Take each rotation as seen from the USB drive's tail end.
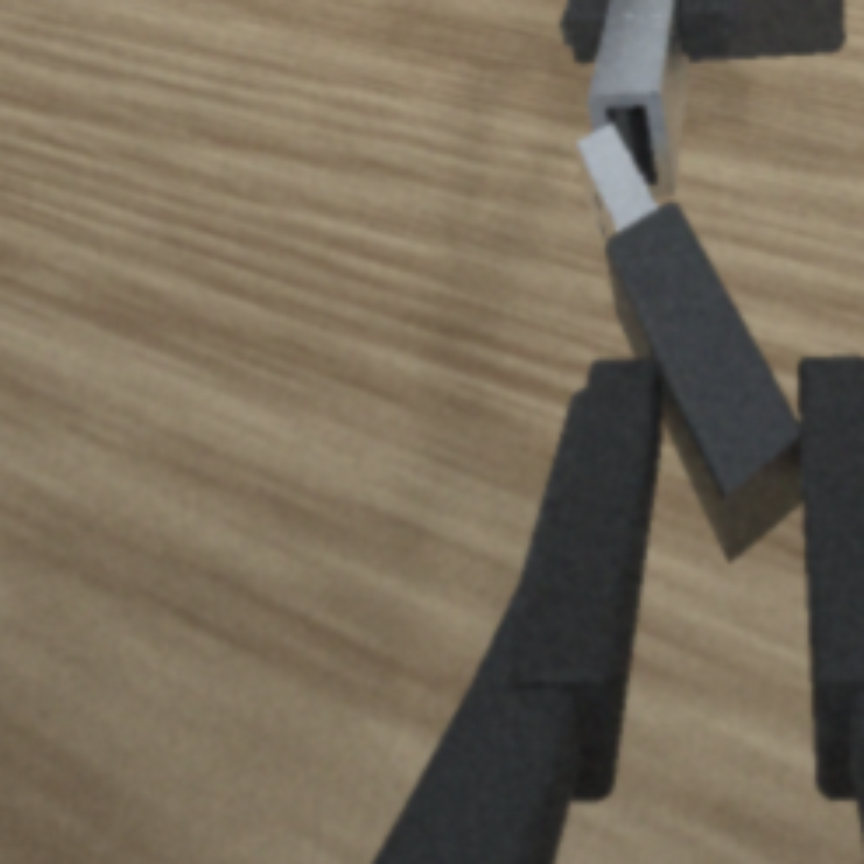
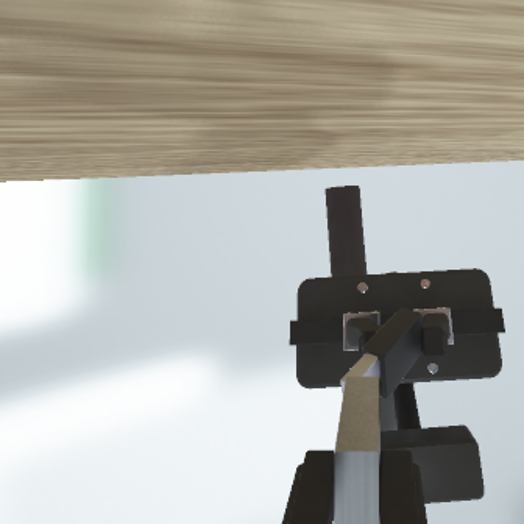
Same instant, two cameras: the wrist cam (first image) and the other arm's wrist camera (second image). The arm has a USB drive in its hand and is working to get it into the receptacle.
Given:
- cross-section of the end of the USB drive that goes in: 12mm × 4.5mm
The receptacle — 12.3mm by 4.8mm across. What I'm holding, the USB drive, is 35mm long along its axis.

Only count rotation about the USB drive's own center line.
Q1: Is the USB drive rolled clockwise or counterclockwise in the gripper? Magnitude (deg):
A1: 0°
